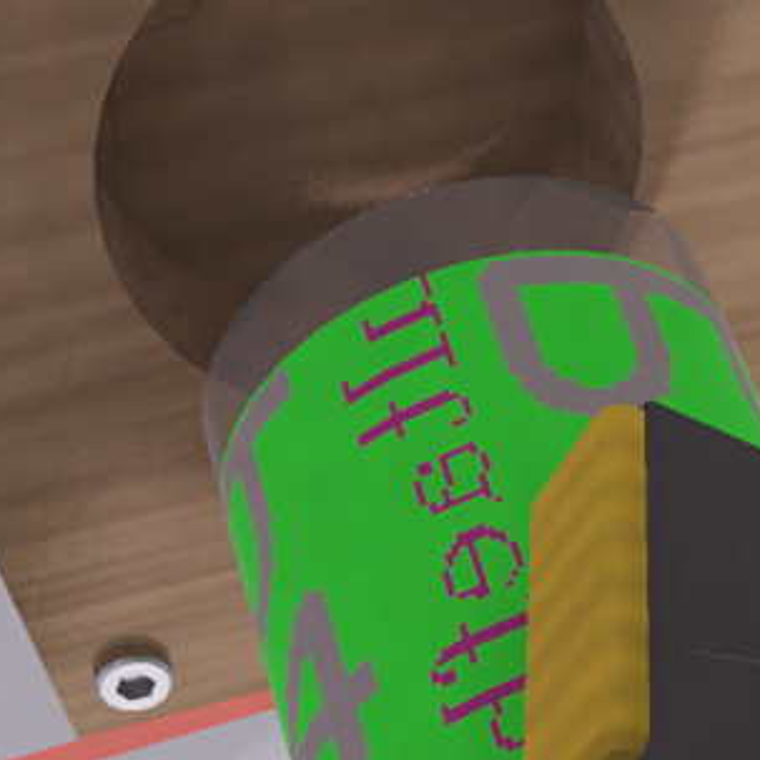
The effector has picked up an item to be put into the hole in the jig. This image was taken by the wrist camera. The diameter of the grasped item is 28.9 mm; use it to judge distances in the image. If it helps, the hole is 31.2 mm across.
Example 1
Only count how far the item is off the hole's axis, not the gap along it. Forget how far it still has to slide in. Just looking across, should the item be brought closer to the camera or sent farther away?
closer
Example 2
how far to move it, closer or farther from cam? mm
closer, 5.4 mm
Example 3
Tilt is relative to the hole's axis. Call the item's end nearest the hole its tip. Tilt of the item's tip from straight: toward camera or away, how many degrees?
Toward, 10.9°
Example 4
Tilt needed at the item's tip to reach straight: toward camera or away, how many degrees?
Away, 10.9°
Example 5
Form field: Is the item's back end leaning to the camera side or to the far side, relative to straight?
The back end leans 10.9° to the far side.
